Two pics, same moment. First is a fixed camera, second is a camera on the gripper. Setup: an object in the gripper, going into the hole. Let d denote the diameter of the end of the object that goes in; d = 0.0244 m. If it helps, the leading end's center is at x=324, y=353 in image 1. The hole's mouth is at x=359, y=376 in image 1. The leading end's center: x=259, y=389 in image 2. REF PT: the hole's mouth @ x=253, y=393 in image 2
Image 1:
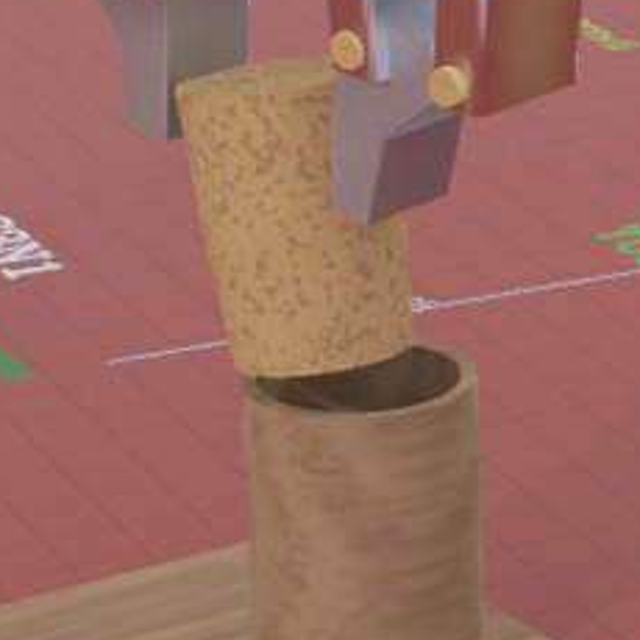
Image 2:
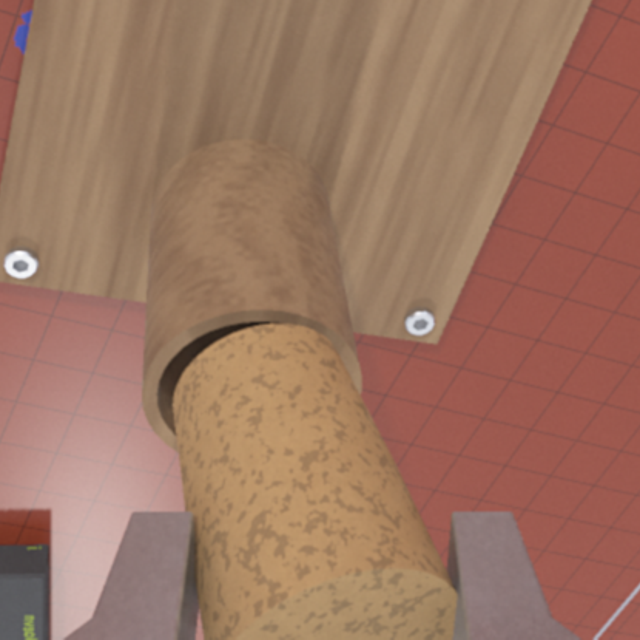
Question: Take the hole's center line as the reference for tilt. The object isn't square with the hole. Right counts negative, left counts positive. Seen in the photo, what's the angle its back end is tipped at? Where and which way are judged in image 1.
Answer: 6°
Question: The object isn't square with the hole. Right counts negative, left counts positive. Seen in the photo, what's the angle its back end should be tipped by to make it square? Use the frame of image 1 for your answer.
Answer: -6°
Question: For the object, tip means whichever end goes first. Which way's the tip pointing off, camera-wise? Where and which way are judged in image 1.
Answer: Toward the camera.
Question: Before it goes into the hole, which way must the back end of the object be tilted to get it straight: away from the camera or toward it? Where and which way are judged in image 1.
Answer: The back end must be tilted 8° toward the camera.
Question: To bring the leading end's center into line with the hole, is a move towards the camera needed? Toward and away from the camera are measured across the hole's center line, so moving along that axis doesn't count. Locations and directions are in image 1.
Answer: No
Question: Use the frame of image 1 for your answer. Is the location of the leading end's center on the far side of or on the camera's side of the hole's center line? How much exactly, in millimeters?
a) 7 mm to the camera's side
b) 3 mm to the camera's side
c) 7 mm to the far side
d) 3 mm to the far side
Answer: b
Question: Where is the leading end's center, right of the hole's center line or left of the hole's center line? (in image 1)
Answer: Left
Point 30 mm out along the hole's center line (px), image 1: x=352, y=144
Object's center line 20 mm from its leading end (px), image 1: x=300, y=193
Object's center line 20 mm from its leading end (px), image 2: x=301, y=526
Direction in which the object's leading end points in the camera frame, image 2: [-0.28, -0.49, 0.83]
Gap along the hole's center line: 4 mm
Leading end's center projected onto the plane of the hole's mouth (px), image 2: x=257, y=363
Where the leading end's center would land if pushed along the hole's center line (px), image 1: x=325, y=387
